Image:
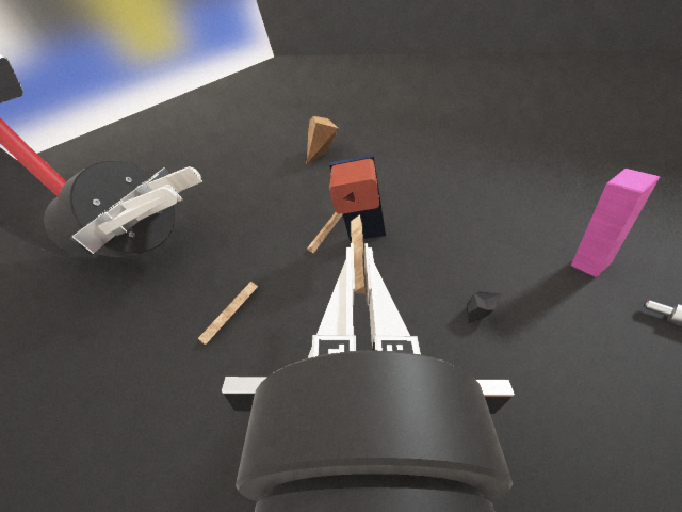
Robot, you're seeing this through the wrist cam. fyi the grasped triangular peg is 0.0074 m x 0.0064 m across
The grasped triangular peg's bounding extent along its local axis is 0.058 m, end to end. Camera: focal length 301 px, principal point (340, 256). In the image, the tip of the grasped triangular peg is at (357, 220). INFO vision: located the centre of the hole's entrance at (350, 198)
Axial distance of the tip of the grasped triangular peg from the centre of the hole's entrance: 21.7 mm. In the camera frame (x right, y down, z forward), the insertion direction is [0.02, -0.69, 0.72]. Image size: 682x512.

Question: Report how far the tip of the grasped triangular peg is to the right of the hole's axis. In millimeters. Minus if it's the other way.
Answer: 4.5
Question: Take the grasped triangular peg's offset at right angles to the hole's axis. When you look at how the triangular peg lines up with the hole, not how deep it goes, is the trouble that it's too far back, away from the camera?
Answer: Yes
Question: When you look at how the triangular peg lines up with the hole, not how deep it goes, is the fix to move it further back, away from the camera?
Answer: No
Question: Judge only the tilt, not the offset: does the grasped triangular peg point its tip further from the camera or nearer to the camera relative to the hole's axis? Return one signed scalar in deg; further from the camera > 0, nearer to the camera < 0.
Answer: 0
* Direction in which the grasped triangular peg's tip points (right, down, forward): [0.01, -0.69, 0.72]
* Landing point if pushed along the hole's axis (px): (357, 200)
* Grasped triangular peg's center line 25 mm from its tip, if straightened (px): (358, 246)
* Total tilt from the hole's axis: 1 degree
